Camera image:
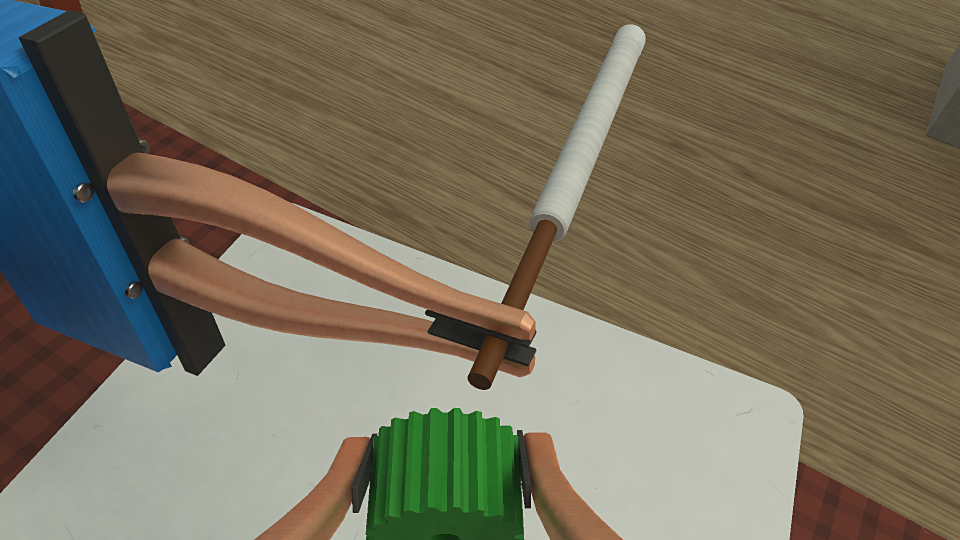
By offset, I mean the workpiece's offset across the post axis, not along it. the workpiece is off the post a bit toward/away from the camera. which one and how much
away, 1 mm
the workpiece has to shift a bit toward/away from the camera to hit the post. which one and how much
toward, 1 mm
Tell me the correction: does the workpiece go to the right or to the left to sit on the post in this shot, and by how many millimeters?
To the right, 1 millimeter
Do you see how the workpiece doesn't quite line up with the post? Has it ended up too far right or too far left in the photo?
It's ended up too far left.
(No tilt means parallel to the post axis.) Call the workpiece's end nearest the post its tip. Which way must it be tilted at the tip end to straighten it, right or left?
right
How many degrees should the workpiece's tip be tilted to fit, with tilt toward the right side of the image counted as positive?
21°
